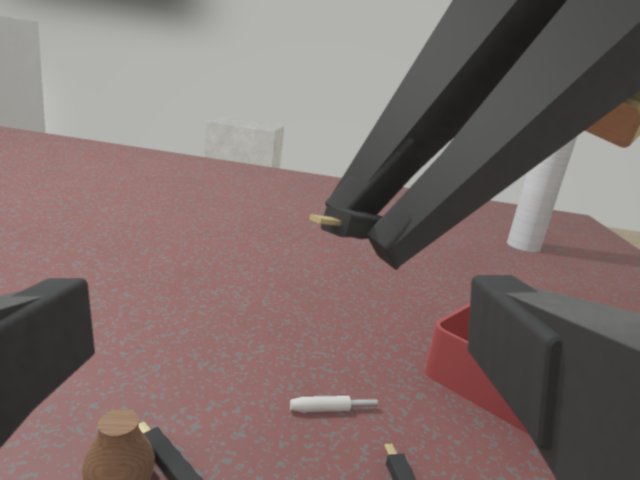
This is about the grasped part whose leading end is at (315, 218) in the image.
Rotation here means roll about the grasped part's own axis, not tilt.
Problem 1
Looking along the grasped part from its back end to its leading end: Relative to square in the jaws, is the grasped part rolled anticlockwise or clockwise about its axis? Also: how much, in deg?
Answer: clockwise, 15°
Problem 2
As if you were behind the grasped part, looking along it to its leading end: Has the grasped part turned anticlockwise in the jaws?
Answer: no
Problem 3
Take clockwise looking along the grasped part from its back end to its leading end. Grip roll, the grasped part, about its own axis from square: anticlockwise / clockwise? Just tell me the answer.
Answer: clockwise
